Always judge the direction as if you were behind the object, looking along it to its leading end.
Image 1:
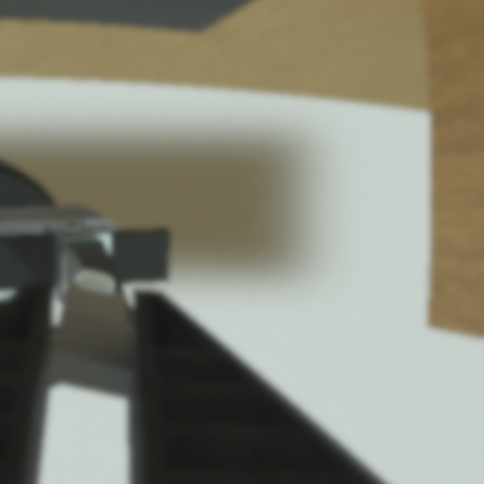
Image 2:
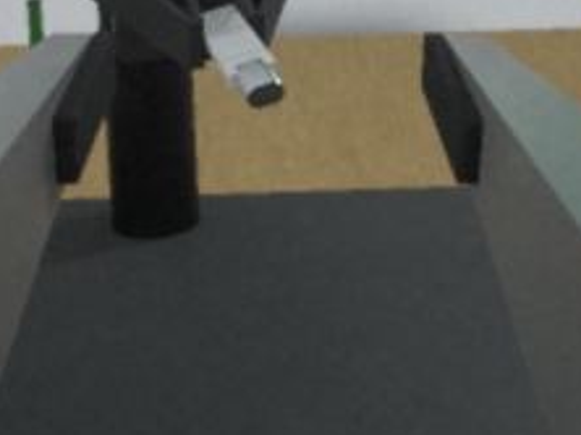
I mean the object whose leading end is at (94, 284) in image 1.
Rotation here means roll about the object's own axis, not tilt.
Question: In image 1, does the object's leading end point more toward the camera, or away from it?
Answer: away
